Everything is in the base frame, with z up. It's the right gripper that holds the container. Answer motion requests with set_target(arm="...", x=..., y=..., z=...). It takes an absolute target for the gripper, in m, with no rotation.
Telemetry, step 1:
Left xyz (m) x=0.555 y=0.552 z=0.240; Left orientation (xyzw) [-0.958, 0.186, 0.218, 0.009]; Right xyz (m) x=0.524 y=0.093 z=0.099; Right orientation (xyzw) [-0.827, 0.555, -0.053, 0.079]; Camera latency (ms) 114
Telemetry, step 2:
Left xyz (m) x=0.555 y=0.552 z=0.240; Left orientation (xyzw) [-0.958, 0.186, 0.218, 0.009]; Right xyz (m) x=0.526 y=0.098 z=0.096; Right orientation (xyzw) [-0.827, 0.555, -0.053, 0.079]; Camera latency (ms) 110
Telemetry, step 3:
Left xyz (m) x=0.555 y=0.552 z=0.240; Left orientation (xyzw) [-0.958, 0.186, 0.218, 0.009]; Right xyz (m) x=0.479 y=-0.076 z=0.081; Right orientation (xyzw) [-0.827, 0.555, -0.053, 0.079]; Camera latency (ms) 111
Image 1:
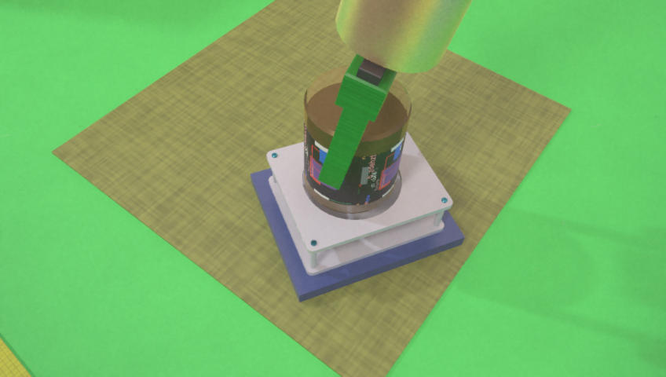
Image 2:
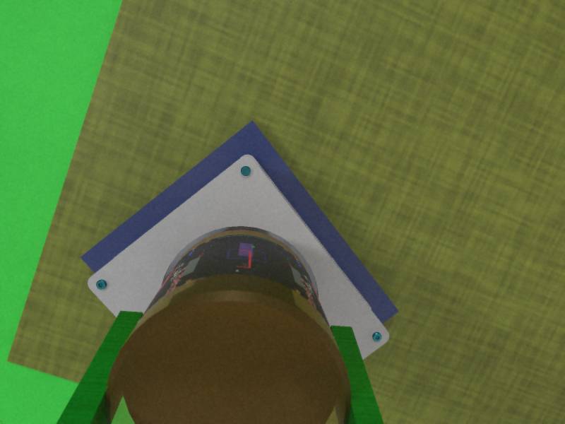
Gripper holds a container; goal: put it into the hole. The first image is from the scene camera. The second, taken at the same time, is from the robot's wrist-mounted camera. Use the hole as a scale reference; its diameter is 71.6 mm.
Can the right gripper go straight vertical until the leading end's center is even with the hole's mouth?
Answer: set_target(arm="right", x=0.479, y=-0.076, z=0.081)
